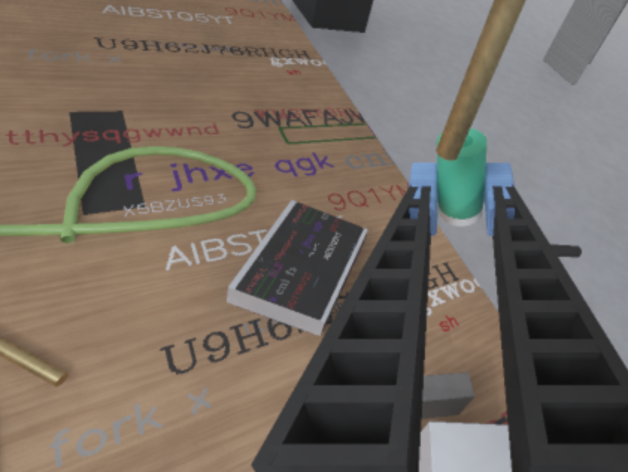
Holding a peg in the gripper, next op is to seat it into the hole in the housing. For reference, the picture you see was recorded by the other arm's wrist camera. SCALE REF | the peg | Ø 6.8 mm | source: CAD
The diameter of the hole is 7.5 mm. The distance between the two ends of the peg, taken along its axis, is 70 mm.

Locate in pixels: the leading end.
[447, 152]

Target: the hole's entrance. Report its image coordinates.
[461, 140]

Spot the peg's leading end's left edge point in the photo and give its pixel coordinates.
[435, 149]

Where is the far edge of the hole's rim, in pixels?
[461, 133]

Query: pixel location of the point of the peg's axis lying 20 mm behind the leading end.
[470, 94]

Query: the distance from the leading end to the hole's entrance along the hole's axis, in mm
8.1

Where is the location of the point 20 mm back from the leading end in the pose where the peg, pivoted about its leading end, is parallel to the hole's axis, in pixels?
[446, 91]

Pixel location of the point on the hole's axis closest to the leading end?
[462, 119]

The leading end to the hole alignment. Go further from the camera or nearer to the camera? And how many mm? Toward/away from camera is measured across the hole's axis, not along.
17.6 mm further

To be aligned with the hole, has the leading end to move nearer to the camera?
no

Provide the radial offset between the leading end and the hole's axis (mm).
18.2

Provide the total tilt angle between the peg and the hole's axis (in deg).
19
